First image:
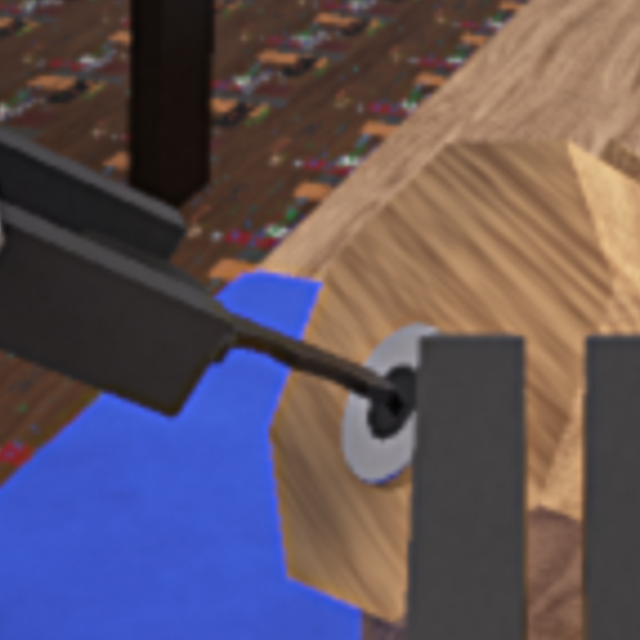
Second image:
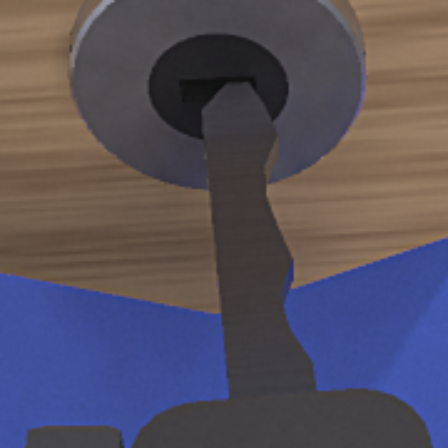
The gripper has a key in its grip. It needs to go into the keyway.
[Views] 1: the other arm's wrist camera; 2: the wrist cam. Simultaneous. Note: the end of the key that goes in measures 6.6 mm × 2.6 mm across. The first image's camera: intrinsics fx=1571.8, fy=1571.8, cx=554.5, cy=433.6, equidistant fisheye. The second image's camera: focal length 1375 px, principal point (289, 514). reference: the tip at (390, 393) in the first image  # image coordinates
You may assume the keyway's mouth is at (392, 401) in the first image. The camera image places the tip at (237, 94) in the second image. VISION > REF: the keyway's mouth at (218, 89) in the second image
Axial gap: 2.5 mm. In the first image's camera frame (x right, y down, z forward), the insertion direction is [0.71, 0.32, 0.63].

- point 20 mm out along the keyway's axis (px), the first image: (289, 357)
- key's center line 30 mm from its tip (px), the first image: (234, 330)
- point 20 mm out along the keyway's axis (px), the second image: (219, 262)
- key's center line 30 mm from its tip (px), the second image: (270, 371)
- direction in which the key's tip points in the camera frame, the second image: [-0.10, -0.86, 0.50]
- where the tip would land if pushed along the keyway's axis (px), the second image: (237, 74)
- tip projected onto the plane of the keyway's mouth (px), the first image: (402, 398)
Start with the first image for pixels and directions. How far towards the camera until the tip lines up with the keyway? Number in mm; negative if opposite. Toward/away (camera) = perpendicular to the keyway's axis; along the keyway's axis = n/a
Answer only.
-2
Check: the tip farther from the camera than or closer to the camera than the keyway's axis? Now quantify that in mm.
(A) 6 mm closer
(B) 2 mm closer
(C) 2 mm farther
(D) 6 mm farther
B
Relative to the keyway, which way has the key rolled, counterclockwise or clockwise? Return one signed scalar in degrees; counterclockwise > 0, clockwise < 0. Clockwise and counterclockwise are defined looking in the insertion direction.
-3
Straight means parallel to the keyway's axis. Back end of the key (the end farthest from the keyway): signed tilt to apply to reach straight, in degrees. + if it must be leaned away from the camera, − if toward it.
4°
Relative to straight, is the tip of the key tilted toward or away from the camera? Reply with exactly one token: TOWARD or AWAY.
AWAY
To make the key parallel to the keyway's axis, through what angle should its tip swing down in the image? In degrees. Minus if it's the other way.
+1
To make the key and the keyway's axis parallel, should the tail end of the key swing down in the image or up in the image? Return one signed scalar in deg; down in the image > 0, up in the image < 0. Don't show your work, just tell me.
-1
